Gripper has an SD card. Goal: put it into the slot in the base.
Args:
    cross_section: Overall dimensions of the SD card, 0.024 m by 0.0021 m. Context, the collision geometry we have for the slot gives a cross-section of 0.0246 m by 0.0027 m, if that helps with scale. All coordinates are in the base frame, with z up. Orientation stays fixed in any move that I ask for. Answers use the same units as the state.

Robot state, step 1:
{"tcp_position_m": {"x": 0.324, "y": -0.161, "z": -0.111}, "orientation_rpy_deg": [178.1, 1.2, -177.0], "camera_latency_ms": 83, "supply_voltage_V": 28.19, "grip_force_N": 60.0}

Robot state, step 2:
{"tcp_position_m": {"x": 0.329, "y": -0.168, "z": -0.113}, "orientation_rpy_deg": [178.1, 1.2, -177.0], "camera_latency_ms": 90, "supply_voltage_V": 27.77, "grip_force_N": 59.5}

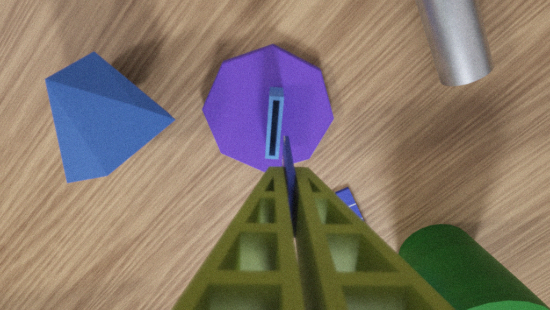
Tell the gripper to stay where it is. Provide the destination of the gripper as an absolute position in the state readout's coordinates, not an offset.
{"x": 0.329, "y": -0.168, "z": -0.113}
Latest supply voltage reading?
27.77 V
